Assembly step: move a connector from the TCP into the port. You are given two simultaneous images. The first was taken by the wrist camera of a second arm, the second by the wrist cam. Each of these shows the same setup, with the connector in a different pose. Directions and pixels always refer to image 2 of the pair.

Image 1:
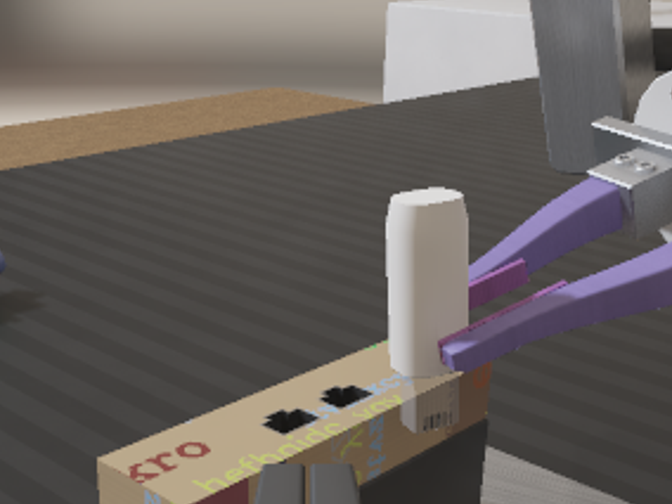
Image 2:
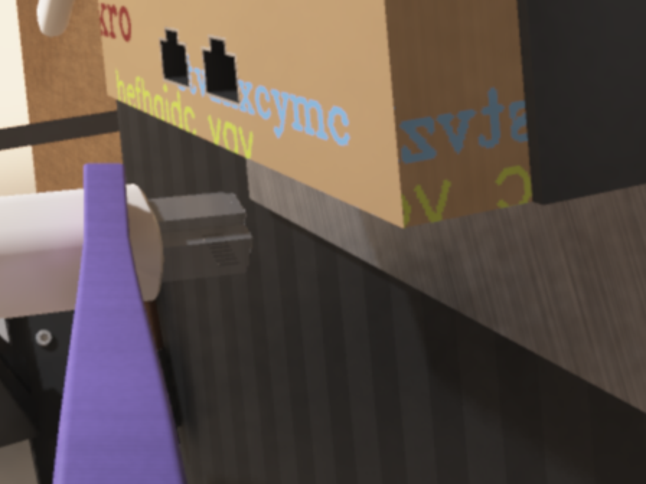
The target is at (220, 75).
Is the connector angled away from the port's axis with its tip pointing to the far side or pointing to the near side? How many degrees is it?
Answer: 1 degree to the near side
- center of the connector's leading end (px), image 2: (236, 230)
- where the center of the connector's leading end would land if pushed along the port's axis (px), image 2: (240, 230)

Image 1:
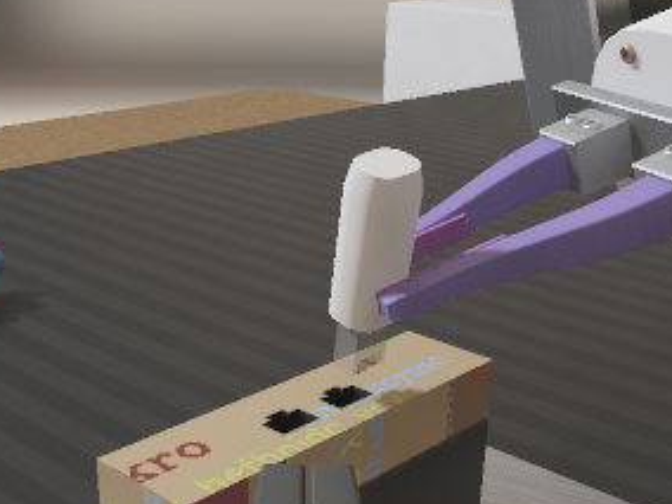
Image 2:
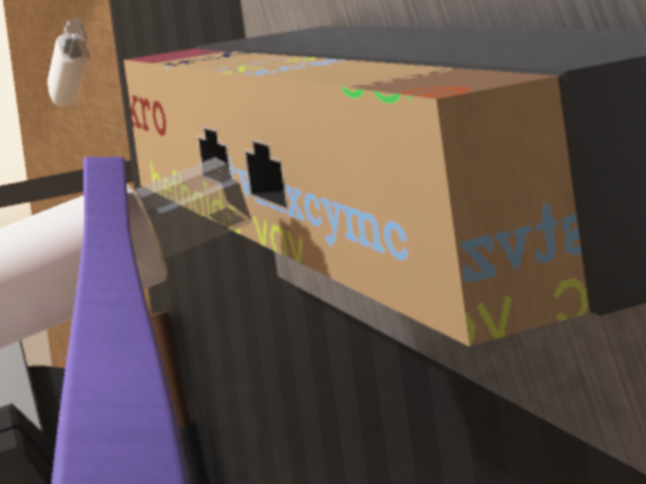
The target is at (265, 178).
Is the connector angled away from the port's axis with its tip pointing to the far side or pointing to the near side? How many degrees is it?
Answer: 10 degrees to the near side
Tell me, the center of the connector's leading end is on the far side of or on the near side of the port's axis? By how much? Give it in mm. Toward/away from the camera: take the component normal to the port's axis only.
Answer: 4.0 mm to the near side
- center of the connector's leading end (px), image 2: (233, 192)
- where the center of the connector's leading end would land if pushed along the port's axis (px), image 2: (278, 183)

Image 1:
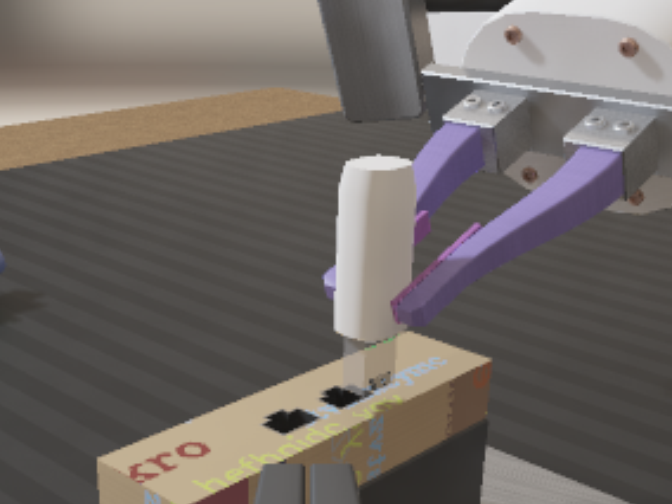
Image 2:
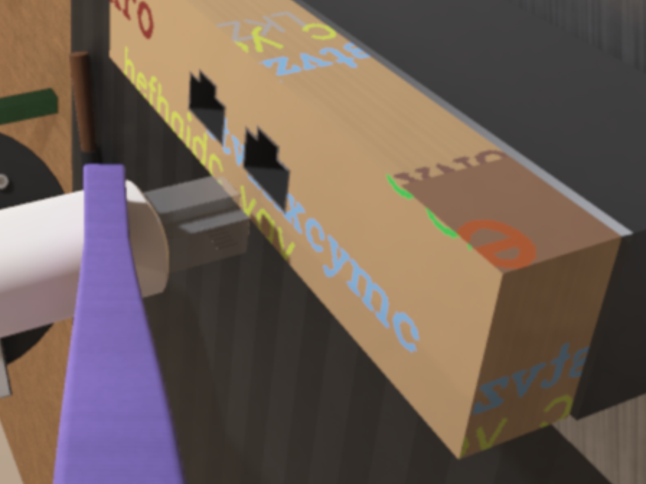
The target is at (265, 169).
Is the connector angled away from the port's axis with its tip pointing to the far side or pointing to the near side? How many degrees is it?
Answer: 0 degrees
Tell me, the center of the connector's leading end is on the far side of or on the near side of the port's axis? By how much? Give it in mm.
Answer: 5.2 mm to the far side
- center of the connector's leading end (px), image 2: (230, 212)
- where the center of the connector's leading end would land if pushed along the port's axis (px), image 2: (260, 205)
